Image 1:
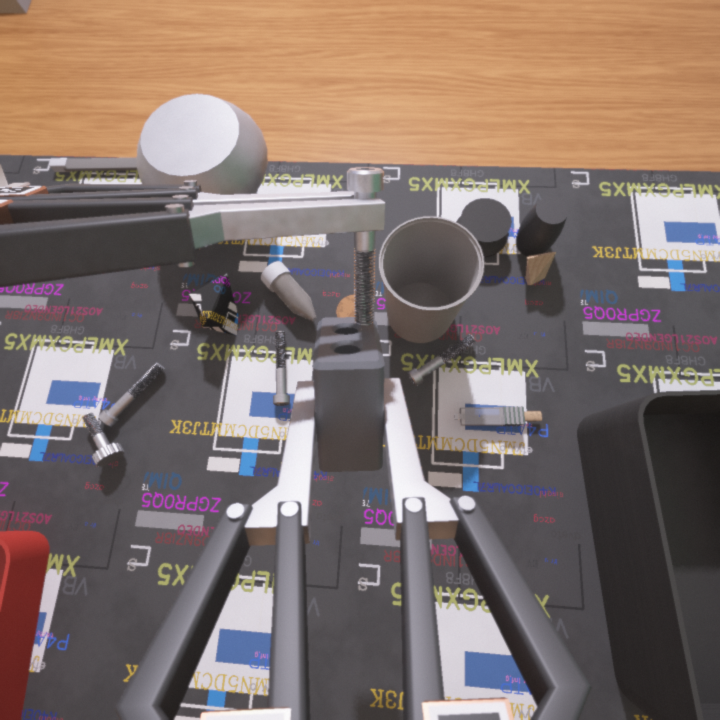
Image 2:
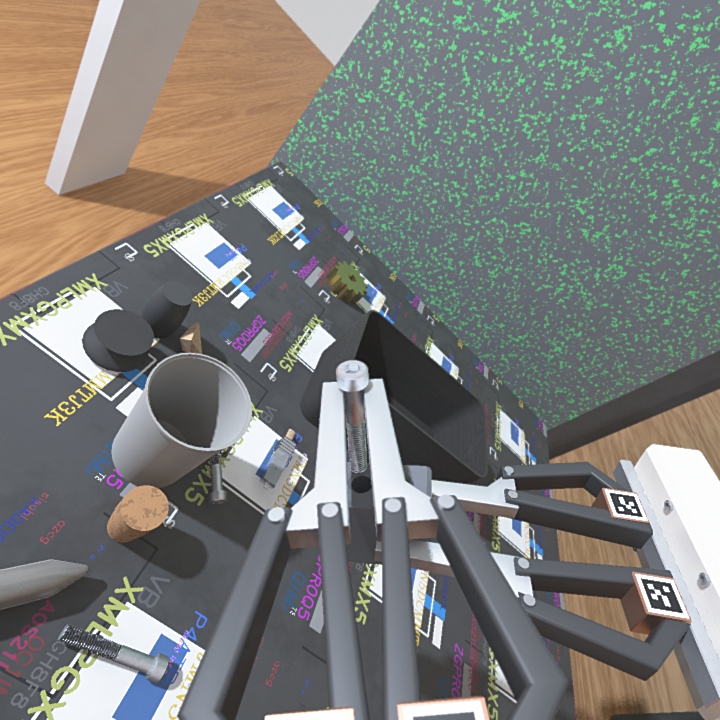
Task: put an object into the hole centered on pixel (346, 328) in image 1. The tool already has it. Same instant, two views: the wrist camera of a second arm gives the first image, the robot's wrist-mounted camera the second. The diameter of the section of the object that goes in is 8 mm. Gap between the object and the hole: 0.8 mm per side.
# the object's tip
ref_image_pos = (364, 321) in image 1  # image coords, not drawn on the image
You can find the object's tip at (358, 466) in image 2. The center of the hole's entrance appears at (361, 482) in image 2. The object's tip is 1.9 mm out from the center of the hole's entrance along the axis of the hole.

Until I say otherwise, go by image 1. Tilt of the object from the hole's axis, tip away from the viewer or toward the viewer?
Away
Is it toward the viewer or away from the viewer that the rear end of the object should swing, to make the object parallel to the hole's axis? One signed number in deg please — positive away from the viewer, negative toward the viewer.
+3
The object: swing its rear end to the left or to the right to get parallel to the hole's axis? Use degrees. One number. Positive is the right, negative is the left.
-1
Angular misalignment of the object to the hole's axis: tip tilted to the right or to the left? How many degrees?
Left, 1°
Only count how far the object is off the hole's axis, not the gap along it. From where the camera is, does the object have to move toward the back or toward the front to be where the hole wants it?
front
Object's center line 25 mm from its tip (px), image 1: (364, 260)
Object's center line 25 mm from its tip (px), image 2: (355, 427)
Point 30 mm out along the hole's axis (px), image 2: (354, 434)
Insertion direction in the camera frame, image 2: [0.10, 0.81, 0.58]
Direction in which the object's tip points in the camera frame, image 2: [0.04, 0.81, 0.58]
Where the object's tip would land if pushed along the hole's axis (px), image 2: (359, 469)
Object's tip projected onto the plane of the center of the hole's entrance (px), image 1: (364, 326)
